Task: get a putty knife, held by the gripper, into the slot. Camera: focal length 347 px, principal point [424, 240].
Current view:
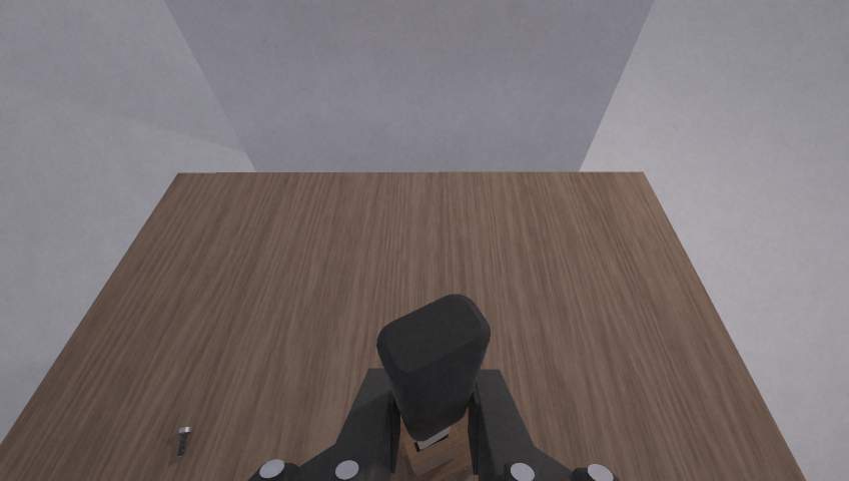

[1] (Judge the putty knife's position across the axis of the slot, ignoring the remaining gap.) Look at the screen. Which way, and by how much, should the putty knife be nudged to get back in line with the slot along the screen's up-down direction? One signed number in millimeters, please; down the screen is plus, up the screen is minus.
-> -3.6 mm
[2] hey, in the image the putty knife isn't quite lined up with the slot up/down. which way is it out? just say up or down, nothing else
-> down
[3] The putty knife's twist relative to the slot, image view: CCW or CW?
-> CCW
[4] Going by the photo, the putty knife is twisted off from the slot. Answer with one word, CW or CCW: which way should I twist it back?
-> CW
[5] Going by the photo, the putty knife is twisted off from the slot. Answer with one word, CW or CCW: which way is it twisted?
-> CCW
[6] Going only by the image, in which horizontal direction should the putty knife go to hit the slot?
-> Leftward
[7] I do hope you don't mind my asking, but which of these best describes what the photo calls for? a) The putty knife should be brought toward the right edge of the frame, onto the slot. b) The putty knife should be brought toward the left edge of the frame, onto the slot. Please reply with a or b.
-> b
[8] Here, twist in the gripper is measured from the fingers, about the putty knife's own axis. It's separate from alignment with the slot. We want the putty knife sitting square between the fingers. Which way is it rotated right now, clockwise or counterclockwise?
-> Right now it's rotated counterclockwise, by 28°.
